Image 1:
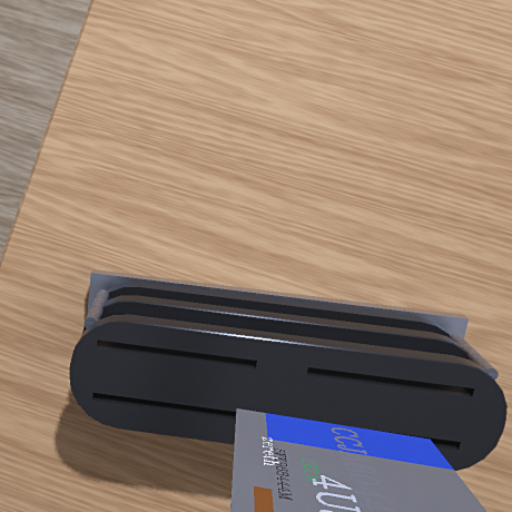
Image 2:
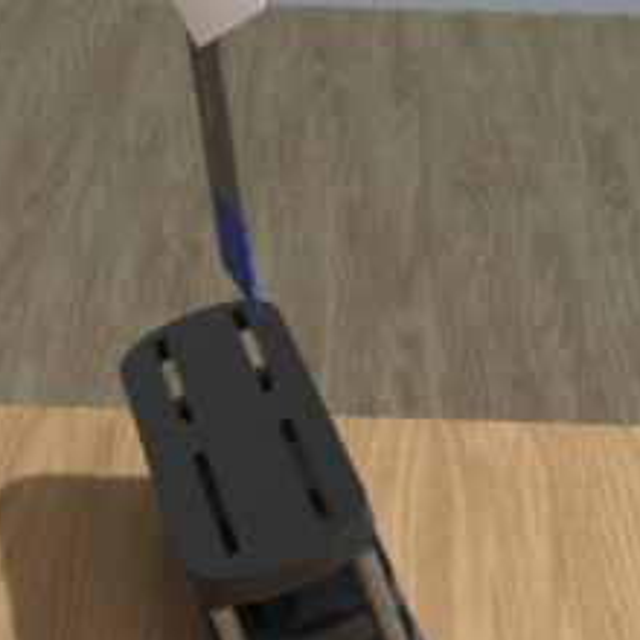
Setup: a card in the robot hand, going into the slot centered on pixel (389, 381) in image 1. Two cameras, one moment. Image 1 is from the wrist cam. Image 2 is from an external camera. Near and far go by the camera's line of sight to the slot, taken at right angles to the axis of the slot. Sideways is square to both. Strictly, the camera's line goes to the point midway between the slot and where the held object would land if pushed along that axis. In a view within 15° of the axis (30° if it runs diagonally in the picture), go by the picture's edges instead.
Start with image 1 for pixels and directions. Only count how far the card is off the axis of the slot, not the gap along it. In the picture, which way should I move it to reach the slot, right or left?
right
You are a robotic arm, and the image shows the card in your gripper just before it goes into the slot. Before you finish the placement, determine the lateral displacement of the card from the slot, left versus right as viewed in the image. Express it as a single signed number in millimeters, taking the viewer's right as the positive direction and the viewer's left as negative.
-22.5 mm
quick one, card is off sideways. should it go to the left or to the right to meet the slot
to the right
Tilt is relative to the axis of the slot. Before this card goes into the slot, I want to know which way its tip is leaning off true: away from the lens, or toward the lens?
Away from the lens
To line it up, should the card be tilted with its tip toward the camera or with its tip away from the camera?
Tilt it 14° with its tip toward the camera.
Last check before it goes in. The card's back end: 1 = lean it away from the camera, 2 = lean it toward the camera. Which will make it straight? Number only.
1
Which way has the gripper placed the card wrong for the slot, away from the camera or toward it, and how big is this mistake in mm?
Toward the camera, 16.8 mm.
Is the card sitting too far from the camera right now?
No
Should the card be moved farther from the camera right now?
Yes
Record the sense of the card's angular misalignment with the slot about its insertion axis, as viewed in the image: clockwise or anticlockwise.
anticlockwise
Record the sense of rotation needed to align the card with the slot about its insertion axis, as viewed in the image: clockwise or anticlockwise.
clockwise
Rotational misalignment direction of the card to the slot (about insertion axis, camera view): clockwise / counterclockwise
counterclockwise
